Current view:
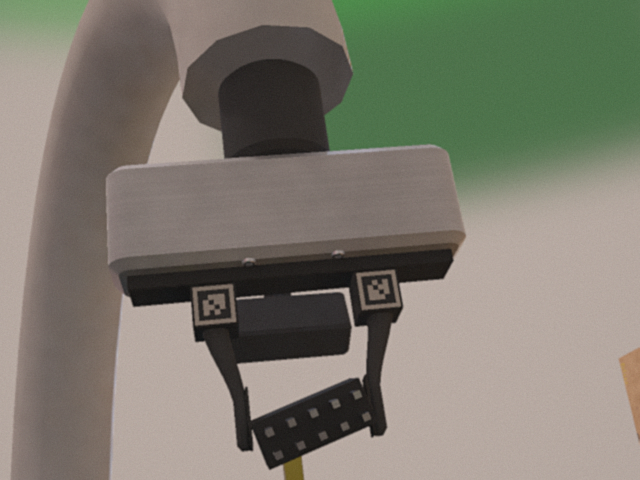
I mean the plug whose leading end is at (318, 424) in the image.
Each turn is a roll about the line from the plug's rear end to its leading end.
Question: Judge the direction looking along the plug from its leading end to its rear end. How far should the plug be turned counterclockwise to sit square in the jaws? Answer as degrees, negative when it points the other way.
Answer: -16.8
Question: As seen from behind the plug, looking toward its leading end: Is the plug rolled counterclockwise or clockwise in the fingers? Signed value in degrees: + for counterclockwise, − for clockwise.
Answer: -16.8
